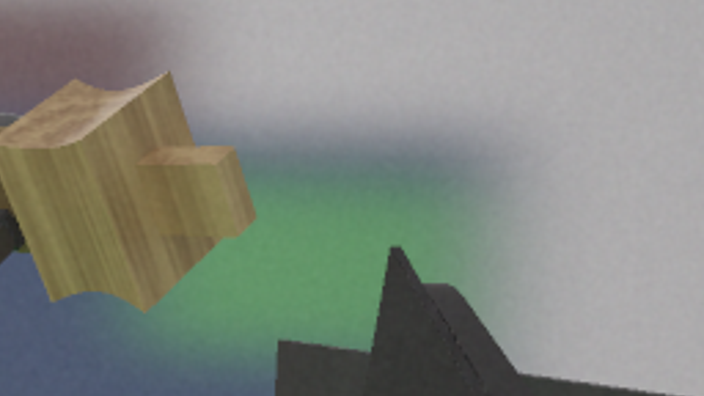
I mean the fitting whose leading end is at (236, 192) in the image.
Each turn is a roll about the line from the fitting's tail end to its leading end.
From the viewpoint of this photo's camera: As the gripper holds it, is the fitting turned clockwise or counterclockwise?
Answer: Clockwise
